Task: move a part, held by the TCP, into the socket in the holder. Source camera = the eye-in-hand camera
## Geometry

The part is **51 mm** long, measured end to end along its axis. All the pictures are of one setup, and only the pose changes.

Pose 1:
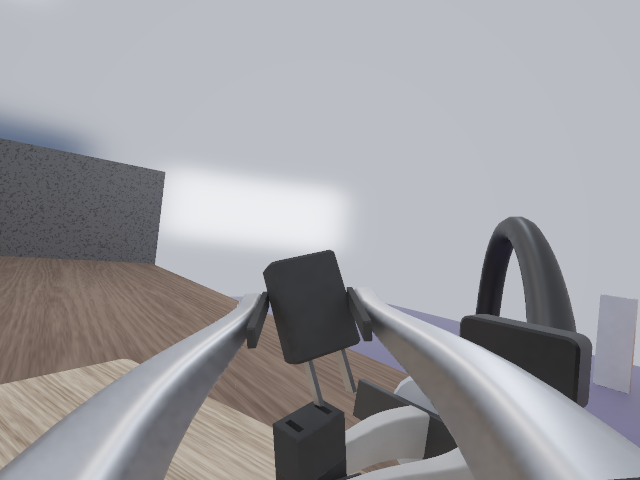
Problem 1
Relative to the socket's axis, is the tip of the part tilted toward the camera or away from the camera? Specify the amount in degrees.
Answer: Toward, 19°
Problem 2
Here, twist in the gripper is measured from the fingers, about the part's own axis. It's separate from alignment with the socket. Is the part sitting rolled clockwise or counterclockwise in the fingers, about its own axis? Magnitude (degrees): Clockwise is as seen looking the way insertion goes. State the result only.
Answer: Counterclockwise, 18°
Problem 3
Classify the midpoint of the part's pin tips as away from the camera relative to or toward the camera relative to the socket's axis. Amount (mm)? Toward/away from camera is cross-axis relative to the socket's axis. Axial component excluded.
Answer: Away, 5 mm
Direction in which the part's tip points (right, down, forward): [0.28, 0.94, -0.20]

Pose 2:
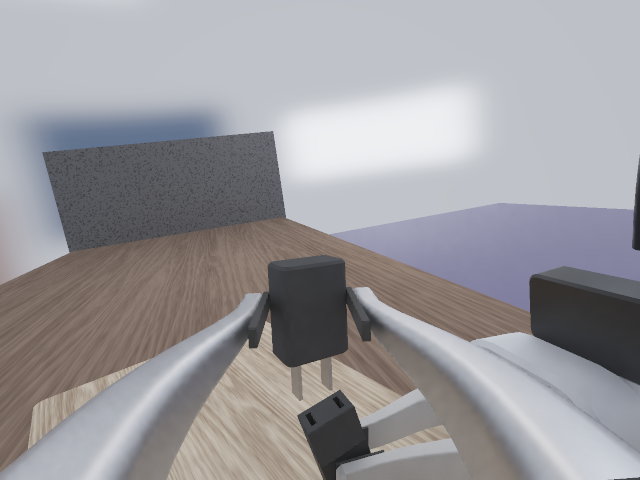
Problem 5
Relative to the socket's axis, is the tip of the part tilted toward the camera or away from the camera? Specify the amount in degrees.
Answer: Toward, 5°
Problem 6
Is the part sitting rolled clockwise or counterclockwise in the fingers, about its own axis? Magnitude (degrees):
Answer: Counterclockwise, 26°
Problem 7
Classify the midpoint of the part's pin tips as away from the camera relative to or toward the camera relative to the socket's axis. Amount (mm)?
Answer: Toward, 4 mm
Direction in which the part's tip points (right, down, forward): [0.04, 0.99, 0.11]

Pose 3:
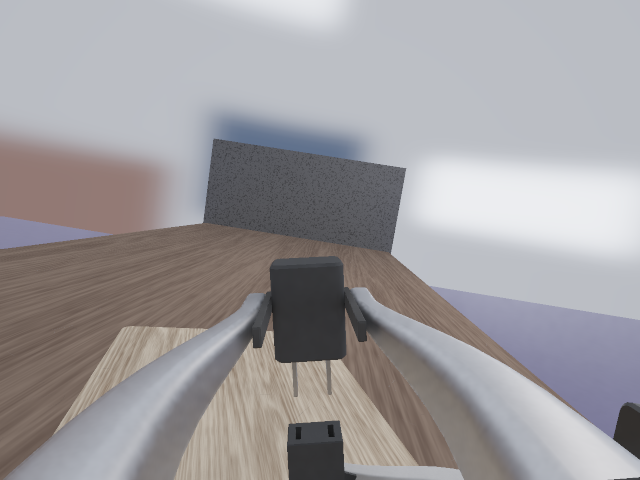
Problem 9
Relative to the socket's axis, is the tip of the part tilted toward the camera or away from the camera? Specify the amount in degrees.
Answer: 0°
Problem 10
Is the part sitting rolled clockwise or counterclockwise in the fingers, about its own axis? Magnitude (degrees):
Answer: 0°
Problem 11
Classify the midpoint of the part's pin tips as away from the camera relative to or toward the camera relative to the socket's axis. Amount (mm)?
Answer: 0 mm
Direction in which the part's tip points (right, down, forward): [0.04, 0.99, 0.11]

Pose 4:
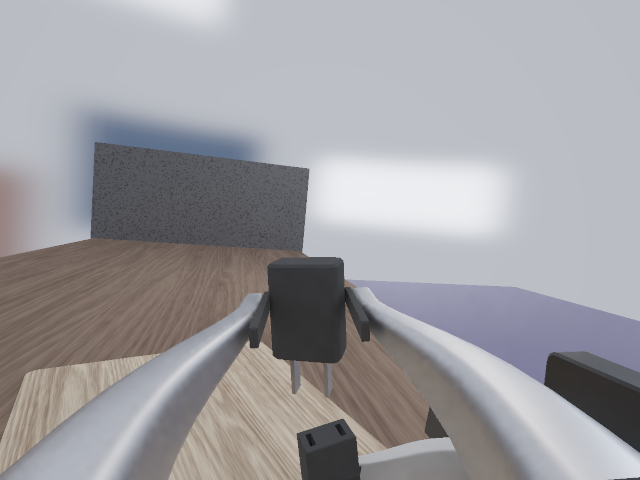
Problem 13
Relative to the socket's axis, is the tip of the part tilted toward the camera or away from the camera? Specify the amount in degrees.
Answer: Toward, 1°
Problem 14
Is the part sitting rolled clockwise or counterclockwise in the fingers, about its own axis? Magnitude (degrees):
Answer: Clockwise, 17°
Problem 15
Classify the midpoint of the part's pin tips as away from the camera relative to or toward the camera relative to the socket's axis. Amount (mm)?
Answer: Toward, 3 mm
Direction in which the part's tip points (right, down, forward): [0.04, 0.99, 0.11]

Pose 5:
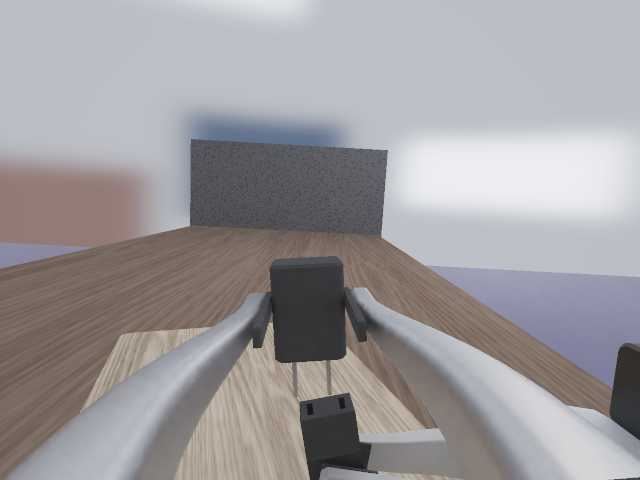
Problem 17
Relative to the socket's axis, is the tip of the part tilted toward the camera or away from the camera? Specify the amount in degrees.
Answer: Toward, 1°
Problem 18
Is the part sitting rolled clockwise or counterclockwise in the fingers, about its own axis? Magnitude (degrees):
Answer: 0°
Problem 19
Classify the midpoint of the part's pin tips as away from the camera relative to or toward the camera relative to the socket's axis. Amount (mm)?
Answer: Toward, 1 mm
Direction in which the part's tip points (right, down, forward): [0.04, 0.99, 0.11]

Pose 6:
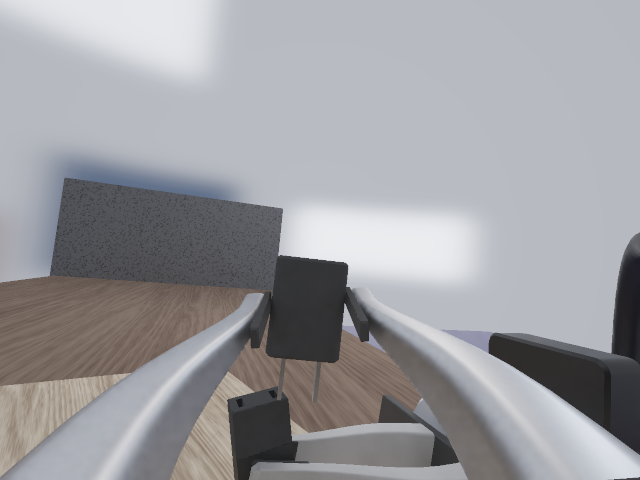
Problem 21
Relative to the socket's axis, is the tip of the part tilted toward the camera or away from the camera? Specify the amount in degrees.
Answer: Toward, 3°
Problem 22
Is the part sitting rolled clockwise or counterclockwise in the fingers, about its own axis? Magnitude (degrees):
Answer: Counterclockwise, 2°
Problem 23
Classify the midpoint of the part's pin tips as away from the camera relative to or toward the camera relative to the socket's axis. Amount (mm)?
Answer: Toward, 10 mm
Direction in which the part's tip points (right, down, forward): [-0.11, 0.99, -0.08]

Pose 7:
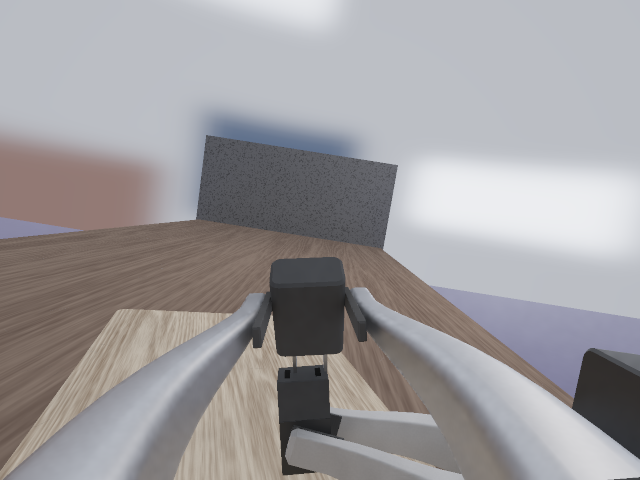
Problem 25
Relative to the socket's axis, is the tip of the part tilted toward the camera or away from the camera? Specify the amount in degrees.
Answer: Away, 25°
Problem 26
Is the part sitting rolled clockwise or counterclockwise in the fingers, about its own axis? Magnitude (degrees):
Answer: 0°
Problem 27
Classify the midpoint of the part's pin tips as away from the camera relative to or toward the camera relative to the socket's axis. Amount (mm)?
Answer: Away, 2 mm
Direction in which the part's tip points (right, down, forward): [0.01, 0.86, 0.52]

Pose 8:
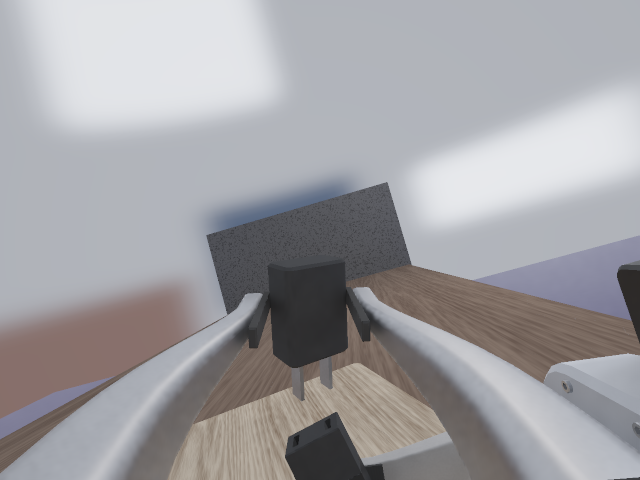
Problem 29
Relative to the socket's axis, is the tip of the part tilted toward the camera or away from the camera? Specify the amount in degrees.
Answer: Away, 15°
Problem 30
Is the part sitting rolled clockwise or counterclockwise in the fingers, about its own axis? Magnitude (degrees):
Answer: Counterclockwise, 32°
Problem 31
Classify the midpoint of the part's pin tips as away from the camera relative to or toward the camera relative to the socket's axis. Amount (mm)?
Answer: Away, 6 mm
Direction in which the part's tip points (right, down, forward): [0.04, 0.99, 0.11]
